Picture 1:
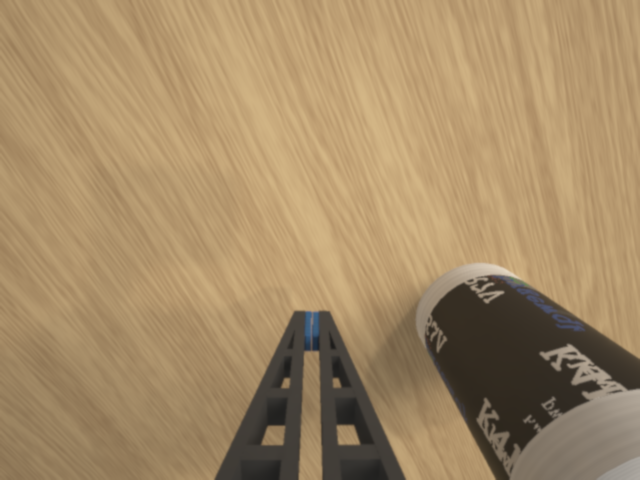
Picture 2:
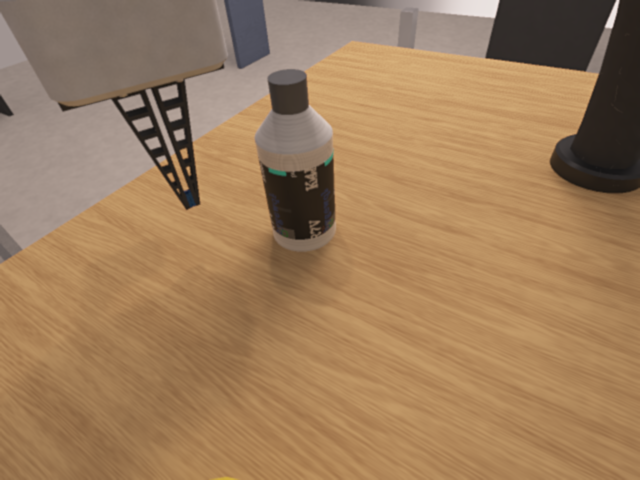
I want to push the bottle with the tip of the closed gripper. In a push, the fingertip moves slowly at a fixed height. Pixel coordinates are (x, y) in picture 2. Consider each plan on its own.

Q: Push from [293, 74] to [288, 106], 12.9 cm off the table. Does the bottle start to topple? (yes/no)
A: yes

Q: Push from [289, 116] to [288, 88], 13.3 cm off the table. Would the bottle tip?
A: Yes

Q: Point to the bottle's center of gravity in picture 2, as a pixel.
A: [298, 177]
